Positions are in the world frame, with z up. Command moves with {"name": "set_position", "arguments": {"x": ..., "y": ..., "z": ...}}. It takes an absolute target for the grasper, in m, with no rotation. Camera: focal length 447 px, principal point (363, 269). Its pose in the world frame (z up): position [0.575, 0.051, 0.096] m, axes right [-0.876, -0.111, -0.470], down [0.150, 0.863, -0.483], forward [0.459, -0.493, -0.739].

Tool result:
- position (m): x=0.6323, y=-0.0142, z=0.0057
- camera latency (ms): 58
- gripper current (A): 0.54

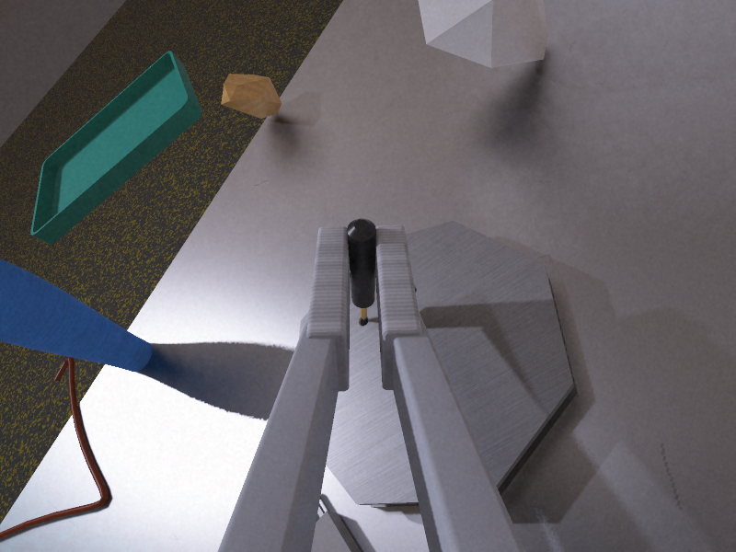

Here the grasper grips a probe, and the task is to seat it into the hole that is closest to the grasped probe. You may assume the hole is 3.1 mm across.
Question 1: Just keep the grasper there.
{"name": "set_position", "arguments": {"x": 0.6323, "y": -0.0142, "z": 0.0057}}
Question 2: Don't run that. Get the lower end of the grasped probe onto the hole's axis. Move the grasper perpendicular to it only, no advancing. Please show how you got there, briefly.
Now at x=0.6323, y=-0.0142, z=0.0057
Move by x=0.0002, y=0.0001, z=0.0000
x: 0.6323 + 0.0002 = 0.6325
y: -0.0142 + 0.0001 = -0.0141
z: 0.0057 + 0.0000 = 0.0057
So: {"name": "set_position", "arguments": {"x": 0.6325, "y": -0.0141, "z": 0.0057}}
